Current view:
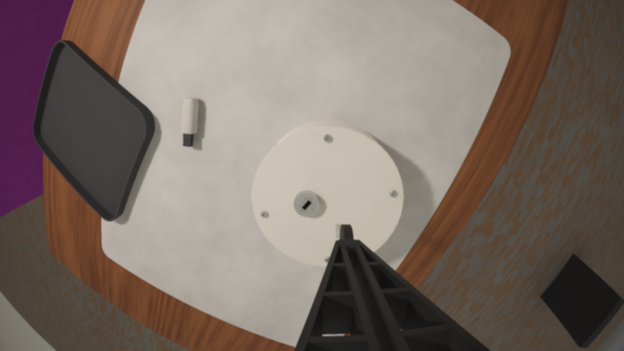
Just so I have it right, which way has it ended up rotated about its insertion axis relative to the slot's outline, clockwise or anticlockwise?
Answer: Anticlockwise

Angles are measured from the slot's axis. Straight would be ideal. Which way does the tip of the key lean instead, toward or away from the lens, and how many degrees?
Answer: Away from the lens, 16°

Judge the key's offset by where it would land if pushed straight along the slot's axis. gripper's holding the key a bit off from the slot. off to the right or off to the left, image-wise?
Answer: to the right

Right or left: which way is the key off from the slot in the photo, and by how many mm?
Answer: Right, 19.1 mm

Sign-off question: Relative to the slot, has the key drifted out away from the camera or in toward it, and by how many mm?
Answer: In toward the camera, 5.4 mm

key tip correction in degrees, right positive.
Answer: 2
